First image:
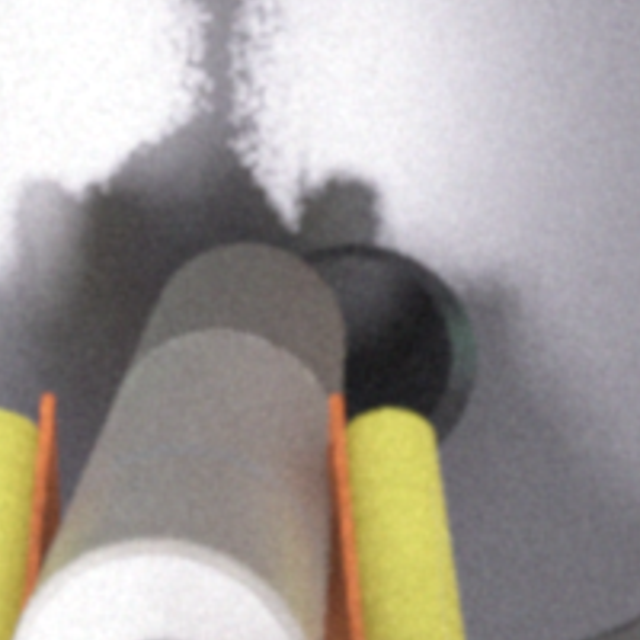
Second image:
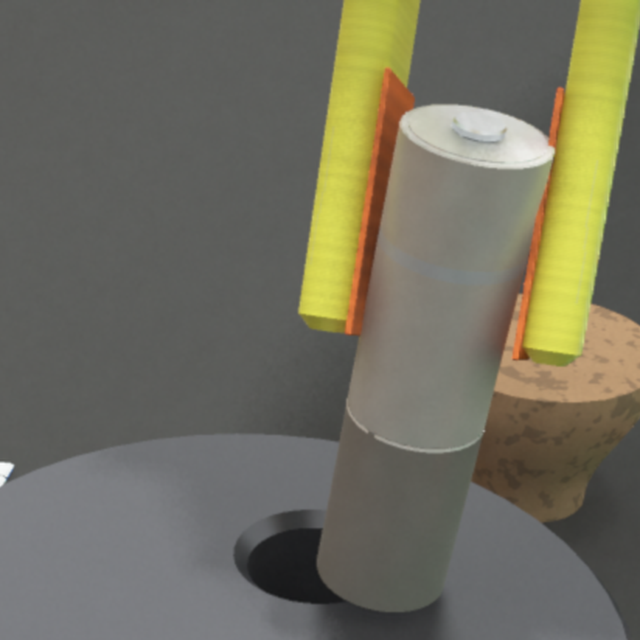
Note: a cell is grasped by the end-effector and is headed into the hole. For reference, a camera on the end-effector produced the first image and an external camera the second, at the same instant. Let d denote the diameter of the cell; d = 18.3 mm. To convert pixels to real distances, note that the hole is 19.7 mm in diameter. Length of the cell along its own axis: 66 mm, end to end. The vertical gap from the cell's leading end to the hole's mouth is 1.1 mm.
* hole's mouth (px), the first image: (353, 362)
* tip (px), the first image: (248, 335)
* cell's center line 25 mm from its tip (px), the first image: (224, 433)
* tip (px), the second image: (380, 573)
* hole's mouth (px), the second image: (315, 554)
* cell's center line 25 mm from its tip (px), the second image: (413, 423)
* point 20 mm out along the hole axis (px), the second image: (321, 435)
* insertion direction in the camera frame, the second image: [-0.04, 0.82, 0.58]
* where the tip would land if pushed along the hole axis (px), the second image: (379, 579)
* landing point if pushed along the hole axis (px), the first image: (248, 332)

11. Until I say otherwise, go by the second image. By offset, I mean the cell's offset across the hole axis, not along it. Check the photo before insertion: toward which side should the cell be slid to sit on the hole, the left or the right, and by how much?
The left, 9 mm

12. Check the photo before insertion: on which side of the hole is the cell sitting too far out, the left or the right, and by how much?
The right, 9 mm

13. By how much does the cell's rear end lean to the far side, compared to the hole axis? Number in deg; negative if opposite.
-1

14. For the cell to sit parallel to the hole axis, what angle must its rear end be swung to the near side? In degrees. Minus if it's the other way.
-1

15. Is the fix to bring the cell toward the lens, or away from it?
Away from the lens, 5 mm.

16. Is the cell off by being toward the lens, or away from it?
Toward the lens, 5 mm.
